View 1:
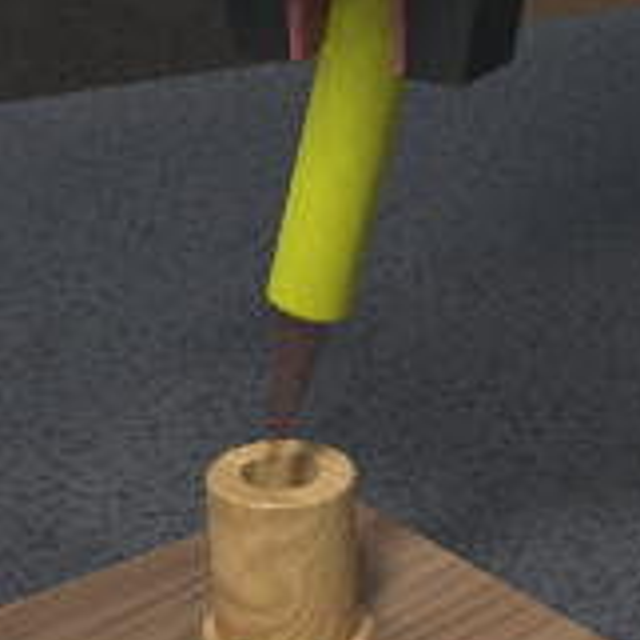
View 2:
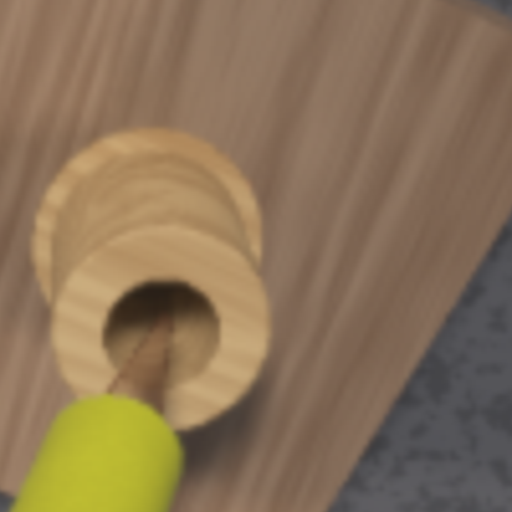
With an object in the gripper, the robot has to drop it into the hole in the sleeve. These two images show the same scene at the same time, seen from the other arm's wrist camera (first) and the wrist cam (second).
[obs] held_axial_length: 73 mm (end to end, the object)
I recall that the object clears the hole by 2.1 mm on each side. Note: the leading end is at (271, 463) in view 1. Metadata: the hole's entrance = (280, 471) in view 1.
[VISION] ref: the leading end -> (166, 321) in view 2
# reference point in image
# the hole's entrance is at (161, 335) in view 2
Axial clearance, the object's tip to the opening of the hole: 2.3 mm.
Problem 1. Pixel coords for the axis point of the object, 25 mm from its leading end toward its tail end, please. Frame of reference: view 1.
(307, 308)

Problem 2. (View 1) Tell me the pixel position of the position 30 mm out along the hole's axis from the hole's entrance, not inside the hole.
(272, 278)

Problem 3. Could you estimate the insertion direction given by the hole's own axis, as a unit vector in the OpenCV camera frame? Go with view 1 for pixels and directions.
[0.01, 0.88, 0.48]

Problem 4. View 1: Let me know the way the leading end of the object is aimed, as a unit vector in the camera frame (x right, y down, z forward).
[-0.23, 0.84, 0.50]

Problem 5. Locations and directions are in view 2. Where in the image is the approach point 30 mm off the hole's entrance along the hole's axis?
(183, 470)

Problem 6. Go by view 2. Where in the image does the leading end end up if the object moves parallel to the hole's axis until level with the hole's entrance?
(164, 313)

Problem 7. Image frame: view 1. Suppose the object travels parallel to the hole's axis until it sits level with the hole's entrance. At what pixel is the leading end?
(271, 477)

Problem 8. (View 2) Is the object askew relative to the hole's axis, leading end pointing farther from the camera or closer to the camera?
closer

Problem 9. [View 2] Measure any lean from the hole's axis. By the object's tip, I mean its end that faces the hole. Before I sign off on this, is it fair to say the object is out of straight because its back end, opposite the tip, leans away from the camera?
Yes

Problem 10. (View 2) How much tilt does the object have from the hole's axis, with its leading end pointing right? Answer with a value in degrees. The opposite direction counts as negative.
14

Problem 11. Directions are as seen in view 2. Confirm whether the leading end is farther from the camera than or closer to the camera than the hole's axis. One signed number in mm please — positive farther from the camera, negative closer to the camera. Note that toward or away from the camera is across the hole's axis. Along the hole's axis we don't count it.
-2.2

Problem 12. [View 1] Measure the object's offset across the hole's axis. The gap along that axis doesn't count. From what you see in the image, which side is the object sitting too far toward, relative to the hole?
The left
